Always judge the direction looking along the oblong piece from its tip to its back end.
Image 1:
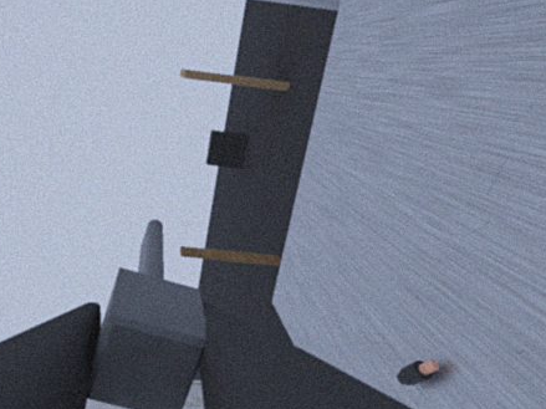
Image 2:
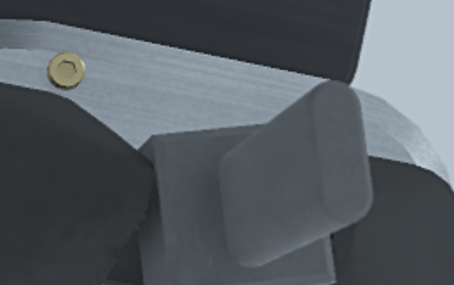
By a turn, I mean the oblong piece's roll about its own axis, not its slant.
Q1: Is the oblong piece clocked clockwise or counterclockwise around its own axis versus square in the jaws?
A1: Counterclockwise
